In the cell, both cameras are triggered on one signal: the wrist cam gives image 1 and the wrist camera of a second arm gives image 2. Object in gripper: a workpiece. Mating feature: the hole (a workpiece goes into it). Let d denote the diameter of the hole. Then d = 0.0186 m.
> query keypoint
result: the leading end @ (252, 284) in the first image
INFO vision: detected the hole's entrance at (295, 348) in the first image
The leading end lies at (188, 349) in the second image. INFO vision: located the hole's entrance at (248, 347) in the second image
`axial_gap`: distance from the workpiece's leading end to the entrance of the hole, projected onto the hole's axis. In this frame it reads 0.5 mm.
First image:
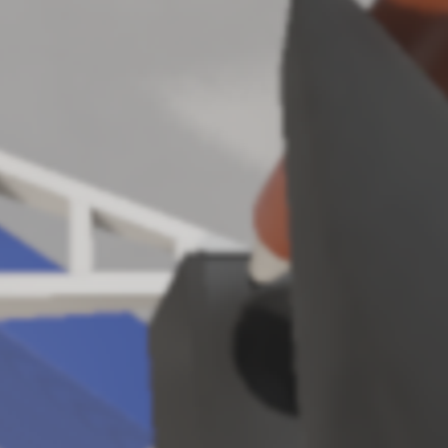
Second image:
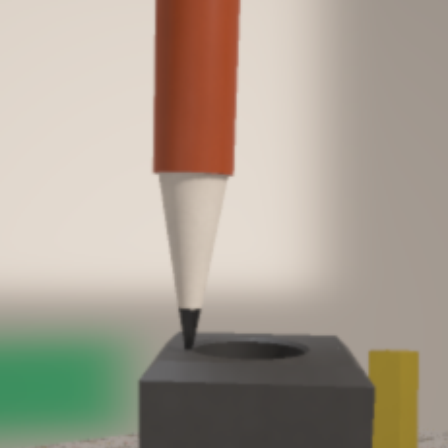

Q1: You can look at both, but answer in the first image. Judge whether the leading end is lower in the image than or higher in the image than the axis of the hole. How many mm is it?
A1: 9.2 mm higher
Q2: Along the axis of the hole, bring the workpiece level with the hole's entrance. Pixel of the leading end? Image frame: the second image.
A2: (188, 352)
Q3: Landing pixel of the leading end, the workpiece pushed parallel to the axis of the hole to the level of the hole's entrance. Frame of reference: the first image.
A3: (252, 285)
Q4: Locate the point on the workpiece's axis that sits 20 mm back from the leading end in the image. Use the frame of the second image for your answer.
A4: (192, 220)
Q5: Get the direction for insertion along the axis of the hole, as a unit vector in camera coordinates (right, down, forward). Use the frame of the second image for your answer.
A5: [-0.02, 0.98, 0.18]
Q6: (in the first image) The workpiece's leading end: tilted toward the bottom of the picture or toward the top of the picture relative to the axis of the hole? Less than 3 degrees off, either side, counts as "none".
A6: none
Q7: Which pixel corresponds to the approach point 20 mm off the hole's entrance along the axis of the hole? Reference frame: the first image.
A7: (332, 304)
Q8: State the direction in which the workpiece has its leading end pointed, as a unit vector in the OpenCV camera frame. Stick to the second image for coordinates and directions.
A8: [-0.03, 0.98, 0.18]
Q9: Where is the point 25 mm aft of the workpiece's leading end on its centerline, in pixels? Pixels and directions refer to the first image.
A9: (293, 224)
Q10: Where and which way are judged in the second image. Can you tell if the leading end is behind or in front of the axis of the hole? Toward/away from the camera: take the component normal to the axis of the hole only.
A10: in front
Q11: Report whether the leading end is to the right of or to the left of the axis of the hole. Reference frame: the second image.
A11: left
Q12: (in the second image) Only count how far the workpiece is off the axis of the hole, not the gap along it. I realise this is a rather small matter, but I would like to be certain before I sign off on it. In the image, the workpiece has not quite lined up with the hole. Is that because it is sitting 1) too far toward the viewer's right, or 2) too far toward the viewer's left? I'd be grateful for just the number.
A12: 2
